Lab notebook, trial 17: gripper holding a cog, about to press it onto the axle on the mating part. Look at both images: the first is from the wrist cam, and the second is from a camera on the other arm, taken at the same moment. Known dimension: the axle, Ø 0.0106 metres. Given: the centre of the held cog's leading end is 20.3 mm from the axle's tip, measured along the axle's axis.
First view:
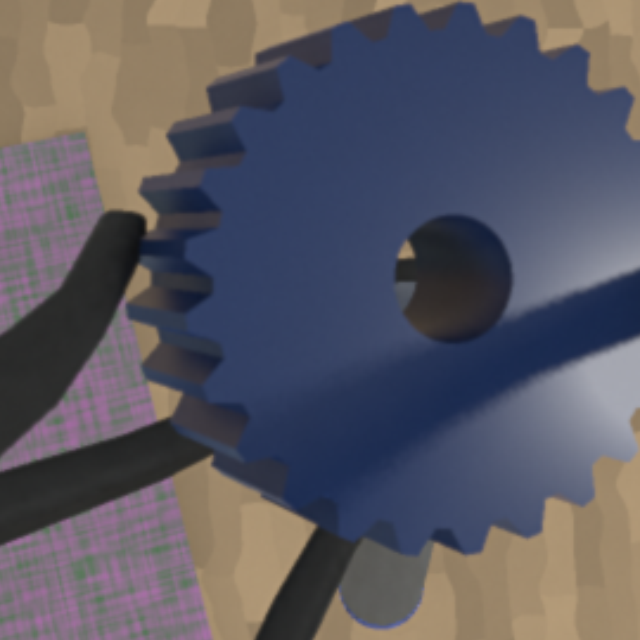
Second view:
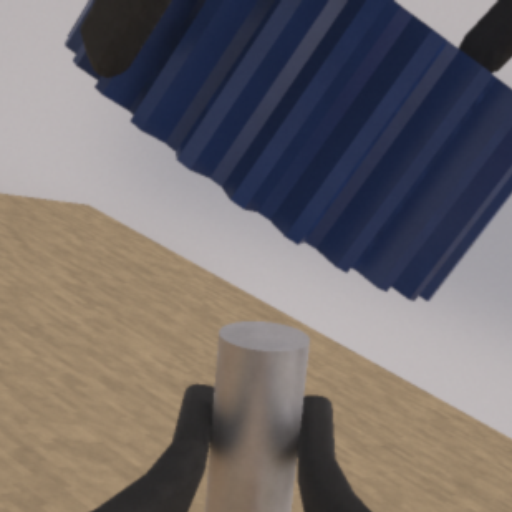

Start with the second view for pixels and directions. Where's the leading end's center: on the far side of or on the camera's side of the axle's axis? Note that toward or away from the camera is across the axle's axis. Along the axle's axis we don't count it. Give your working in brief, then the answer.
The second view: leading end at [256, 165], axle at [264, 335]
The first view: leading end at [364, 273], axle at [409, 327]
Let g be the gap along the axis, d the offset away from the second view's camera, and s the offset to the right in the second view
s ≈ -2.5 mm
In the second view it looks 17.8 mm out along the axis: 0.95 g + 0.32 d = 17.8
In the first view it looks -4.8 mm across the axis (right is positive): 0.63 d + 0.77 s = -4.8
Solving: g = 20.3 mm, d = -4.6 mm
Answer: camera's side
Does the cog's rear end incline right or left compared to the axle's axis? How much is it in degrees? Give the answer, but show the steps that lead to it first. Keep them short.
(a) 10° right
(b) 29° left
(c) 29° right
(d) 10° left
Leading end at [256, 165]
10 mm back along its center line: [311, 85]
If it were straight, that would be at [265, 68]
The difference has a component of 47.7 px right
At about 9.73 px/mm, that's 47.7 / 9.73 = 4.9 mm
Its rear end leans asin(4.9 / 10) = 29° that way, so its leading end points left
Answer: c
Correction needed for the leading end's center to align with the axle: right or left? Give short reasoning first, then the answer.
Leading end at [256, 165], axle at [264, 335]
Gap along the axis ≈ 20.3 mm
Pushed straight on, it lands at [241, 346]
Its miss has a component of 22.4 px left
Scale that way ≈ 8.79 px/mm
Offset = 22.4 / 8.79 = 2.5 mm
Answer: right
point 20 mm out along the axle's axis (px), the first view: [416, 261]
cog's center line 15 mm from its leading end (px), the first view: [425, 277]
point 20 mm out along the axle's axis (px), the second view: [280, 163]
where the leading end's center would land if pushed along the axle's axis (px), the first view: [362, 339]
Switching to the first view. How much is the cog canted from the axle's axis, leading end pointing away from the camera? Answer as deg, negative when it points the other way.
20
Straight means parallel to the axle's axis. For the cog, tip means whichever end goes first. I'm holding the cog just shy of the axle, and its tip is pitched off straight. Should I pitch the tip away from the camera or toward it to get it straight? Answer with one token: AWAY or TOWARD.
TOWARD
